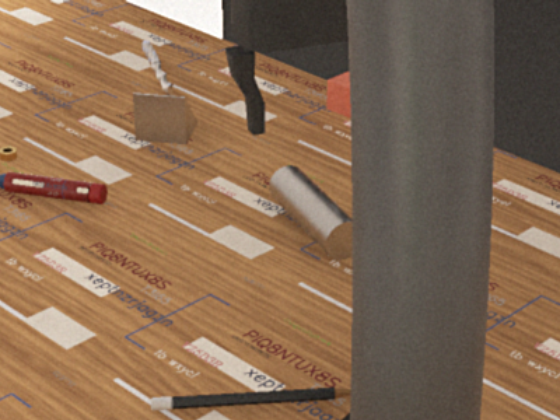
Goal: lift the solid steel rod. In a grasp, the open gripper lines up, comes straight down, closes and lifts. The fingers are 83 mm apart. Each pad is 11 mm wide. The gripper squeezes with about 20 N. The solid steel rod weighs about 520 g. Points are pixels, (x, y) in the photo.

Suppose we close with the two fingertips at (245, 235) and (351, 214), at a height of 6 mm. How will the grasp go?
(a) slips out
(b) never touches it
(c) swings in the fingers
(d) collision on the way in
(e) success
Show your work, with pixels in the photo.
Way in: clear.
The fingers overlap it by 24 mm from their tips.
Width at the pads: 30 mm
Once gripped, the pads press on it head-on.
Weight: about 520 g
Center of mass: (314, 211), 0 mm horizontally from the middle of where it's gripped
The pads can hold that.
Answer: e
